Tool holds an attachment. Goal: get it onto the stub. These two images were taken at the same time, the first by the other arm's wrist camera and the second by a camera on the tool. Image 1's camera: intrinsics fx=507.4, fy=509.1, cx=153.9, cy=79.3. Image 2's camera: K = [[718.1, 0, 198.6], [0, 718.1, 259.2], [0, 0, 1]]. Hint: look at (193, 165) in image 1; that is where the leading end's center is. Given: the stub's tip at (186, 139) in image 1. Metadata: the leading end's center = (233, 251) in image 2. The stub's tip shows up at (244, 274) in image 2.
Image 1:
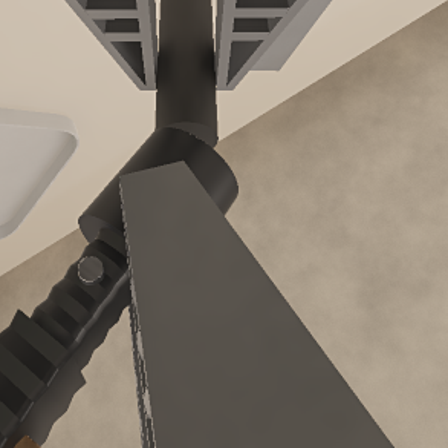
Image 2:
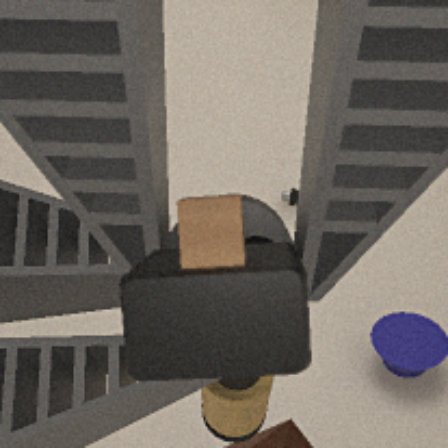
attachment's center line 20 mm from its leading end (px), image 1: (132, 244)
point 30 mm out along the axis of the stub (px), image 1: (186, 286)
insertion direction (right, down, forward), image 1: [0.04, -0.79, 0.61]
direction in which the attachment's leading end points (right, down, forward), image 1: [0.58, -0.61, 0.54]
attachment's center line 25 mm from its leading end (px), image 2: (228, 271)
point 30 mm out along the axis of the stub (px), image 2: (250, 191)
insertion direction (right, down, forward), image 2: [0.02, 0.44, 0.90]
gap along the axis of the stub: 7 mm
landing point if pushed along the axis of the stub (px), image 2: (232, 268)
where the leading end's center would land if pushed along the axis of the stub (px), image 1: (192, 134)

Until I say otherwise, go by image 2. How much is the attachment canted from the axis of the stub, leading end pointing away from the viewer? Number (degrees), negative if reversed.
34

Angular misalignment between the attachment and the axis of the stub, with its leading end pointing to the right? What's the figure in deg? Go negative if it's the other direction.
1

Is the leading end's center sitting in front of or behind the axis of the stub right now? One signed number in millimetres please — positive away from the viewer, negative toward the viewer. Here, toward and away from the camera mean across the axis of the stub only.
1

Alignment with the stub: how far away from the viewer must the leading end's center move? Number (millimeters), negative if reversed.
-1

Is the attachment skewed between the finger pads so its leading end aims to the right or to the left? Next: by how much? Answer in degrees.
2 degrees right

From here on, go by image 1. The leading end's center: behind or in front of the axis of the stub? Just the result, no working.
in front

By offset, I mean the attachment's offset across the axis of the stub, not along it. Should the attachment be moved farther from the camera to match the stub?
Yes

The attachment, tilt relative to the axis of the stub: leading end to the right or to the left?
right

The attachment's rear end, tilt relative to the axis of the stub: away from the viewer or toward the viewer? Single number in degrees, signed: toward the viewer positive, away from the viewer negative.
6

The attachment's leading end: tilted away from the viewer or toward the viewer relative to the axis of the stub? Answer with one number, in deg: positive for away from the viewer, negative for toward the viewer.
6
